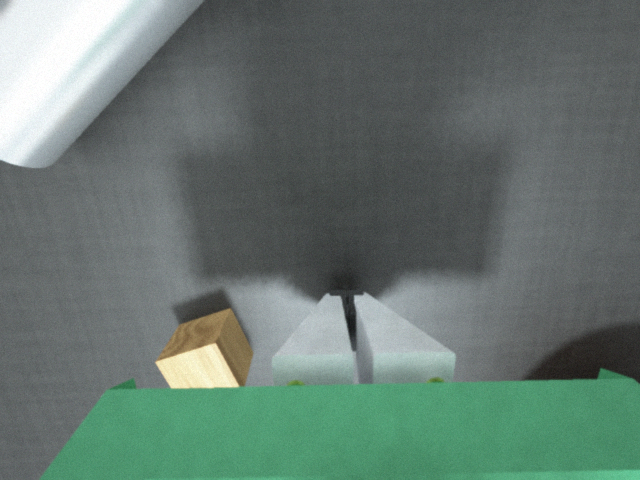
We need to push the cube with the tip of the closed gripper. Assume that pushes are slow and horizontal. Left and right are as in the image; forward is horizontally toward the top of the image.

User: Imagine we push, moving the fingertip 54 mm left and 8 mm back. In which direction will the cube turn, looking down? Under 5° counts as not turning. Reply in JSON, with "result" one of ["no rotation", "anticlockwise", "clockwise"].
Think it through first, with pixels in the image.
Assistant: The push goes from (346, 307) to (223, 322).
In the image, it goes mostly left.
The center of mass is at (209, 357). Projected to the push's height, it's at (212, 348).
The push's line passes above the center of mass.
Pushing left, above the center of mass, turns it counterclockwise.
Answer: {"result": "anticlockwise"}
